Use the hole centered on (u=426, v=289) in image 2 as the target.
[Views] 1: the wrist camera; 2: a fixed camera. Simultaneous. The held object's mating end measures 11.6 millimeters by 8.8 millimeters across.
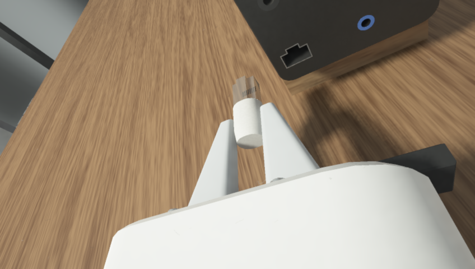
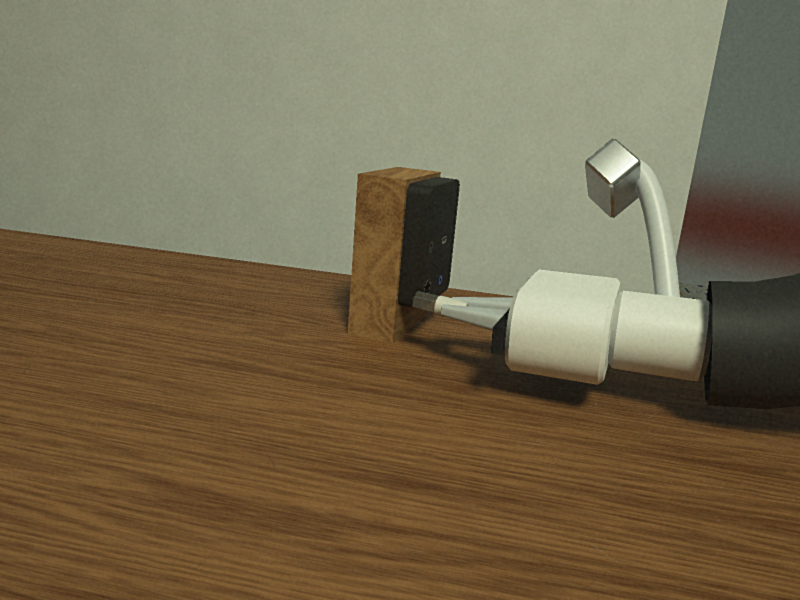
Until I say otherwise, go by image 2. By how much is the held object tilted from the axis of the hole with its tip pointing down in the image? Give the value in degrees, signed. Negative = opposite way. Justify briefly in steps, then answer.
Tip at (415, 299)
10 mm back along its center line: (430, 303)
If it were straight, that would be at (430, 302)
The difference has a component of 0.8 px down in the image
At about 1.55 px/mm, that's 0.8 / 1.55 = 0.5 mm
Its rear end leans asin(0.5 / 10) = 3° that way, so its tip points up in the image
Answer: -3
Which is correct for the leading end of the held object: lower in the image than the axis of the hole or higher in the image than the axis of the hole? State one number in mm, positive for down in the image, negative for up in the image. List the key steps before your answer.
Tip at (415, 299), hole at (426, 289)
Gap along the axis ≈ 1.6 mm
Pushed straight in, it lands at (413, 299)
Its miss has a component of 12.5 px down in the image
Scale that way ≈ 1.49 px/mm
Offset = 12.5 / 1.49 = 8.4 mm
Answer: 8.4
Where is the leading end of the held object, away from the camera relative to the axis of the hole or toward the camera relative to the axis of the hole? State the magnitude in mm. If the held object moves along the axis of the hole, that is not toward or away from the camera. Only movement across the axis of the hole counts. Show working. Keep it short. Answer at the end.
Image 2: tip at (415, 299), hole at (426, 289)
Image 1: tip at (245, 84), hole at (296, 56)
Let g be the gap along the axis, d the offset away from image 2's camera, and s the offset downward in image 2
s ≈ 8.4 mm
In image 2 it looks -5.9 mm out along the axis: 0.96 g + 0.29 d = -5.9
In image 1 it looks -26.7 mm across the axis (right is positive): 0.99 d - 0.16 s = -26.7
Solving: g = 1.6 mm, d = -25.6 mm
Answer: 25.6 mm toward
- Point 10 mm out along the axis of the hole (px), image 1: (300, 70)
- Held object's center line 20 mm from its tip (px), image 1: (248, 115)
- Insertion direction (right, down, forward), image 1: [-0.03, -0.79, 0.62]
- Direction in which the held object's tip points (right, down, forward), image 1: [-0.05, -0.82, 0.58]
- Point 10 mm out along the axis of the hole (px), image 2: (440, 291)
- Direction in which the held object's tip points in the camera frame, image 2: [-0.92, -0.22, 0.32]
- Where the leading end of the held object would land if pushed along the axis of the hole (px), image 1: (245, 82)
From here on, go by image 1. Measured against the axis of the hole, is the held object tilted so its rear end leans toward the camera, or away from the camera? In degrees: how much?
3° away
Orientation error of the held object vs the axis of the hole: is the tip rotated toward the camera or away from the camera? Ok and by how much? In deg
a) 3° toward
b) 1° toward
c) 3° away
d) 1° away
a
